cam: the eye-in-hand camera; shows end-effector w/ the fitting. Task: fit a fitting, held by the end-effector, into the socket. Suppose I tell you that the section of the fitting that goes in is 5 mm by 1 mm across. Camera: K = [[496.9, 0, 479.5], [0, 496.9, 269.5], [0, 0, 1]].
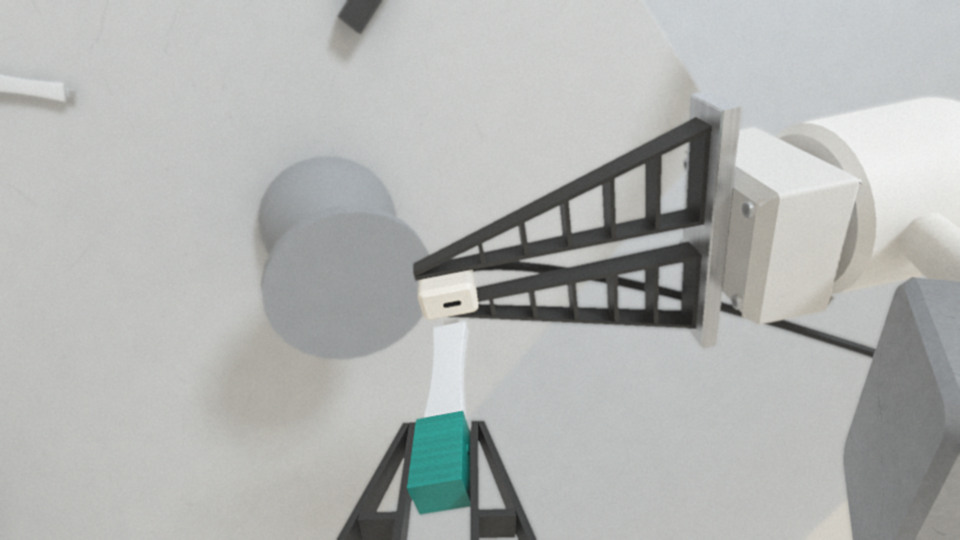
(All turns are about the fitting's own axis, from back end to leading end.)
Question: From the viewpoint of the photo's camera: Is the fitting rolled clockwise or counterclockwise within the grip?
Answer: Counterclockwise
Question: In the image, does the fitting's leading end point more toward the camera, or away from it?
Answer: Away
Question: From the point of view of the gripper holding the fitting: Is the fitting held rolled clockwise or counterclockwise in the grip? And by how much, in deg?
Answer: 12° counterclockwise
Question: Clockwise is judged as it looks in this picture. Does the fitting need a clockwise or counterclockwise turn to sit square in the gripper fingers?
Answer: Clockwise
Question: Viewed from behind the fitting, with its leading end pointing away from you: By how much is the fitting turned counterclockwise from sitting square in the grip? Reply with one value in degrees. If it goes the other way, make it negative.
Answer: 12
